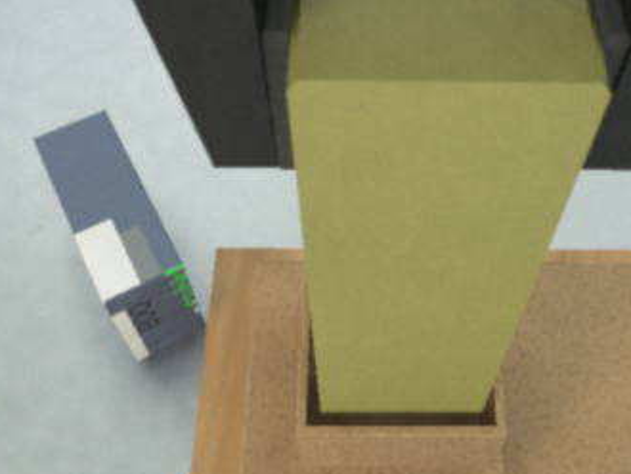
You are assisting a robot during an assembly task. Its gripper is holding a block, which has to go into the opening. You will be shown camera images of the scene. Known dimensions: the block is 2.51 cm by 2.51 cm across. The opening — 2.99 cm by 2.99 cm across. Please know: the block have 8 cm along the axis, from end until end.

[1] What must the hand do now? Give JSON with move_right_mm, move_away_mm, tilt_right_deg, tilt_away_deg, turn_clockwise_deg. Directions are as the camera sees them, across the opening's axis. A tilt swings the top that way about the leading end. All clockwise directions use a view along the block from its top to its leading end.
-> {"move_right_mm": -0.1, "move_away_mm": 0.4, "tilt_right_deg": 0, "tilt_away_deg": 0, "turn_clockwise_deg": 0}
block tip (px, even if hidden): (399, 337)
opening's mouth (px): (399, 335)
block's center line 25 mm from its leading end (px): (407, 268)
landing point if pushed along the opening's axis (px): (399, 338)
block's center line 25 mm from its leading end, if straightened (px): (407, 268)
